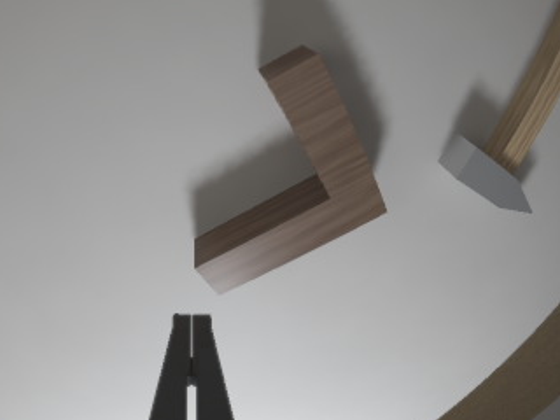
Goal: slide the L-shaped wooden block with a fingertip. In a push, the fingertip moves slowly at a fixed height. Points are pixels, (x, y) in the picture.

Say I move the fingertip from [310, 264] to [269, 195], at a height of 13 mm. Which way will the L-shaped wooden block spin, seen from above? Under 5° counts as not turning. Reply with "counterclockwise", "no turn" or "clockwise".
clockwise

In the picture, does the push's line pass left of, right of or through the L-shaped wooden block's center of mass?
Left of it

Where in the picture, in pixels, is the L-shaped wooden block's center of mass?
[298, 188]
